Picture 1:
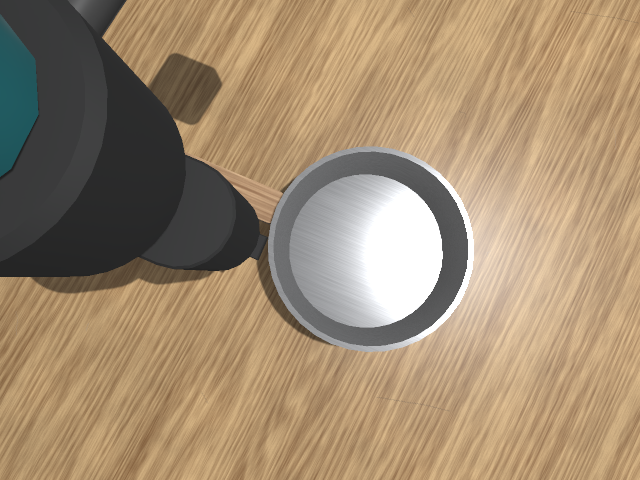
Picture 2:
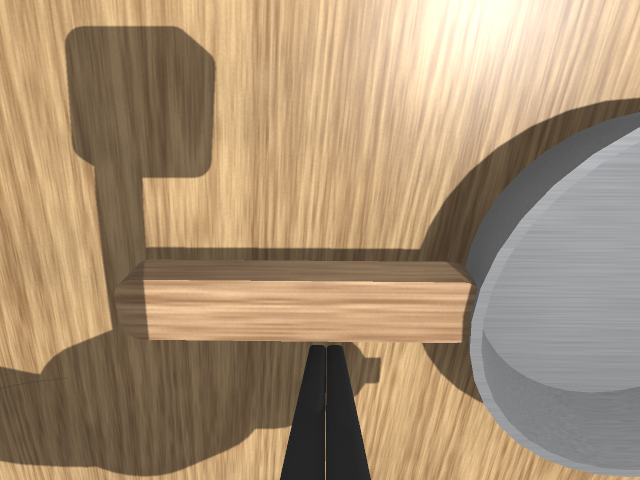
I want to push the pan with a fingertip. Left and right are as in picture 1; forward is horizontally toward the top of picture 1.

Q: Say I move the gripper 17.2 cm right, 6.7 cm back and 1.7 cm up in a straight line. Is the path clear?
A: No.
